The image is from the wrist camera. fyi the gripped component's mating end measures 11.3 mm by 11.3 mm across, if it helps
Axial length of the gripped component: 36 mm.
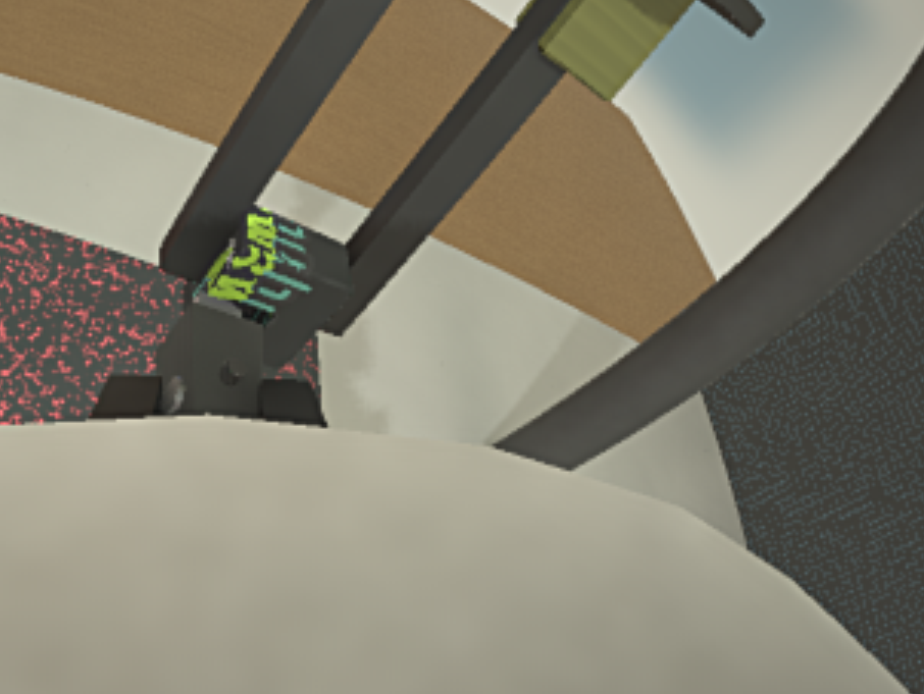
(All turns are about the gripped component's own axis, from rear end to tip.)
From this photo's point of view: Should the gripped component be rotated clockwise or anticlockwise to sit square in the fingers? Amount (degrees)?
26 deg anticlockwise
